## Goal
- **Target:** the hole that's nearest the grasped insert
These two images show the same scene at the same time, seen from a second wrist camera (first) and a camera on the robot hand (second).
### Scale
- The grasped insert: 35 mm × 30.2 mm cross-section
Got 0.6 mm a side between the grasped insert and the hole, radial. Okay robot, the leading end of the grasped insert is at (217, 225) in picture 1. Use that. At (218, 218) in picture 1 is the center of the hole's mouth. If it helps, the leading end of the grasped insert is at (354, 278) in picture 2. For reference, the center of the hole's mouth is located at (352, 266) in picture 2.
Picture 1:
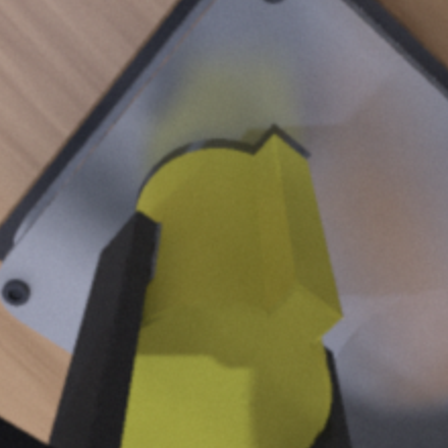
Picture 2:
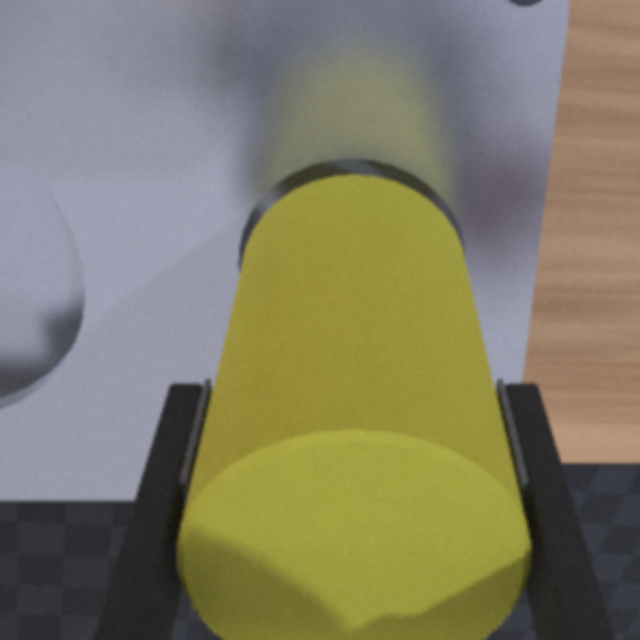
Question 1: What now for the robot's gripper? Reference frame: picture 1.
It's lined up and straight, so guide it straight in.
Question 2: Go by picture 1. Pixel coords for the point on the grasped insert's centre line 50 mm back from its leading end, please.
(215, 391)
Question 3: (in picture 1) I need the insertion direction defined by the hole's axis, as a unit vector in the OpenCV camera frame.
[-0.02, -0.50, 0.87]
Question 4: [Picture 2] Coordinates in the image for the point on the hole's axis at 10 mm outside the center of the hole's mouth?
(351, 303)
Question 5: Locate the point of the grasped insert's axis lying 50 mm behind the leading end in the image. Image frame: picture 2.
(354, 552)
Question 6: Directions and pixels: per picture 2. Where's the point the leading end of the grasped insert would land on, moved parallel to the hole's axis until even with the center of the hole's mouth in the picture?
(354, 267)
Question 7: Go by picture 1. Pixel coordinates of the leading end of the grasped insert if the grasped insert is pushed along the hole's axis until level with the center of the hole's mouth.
(217, 217)
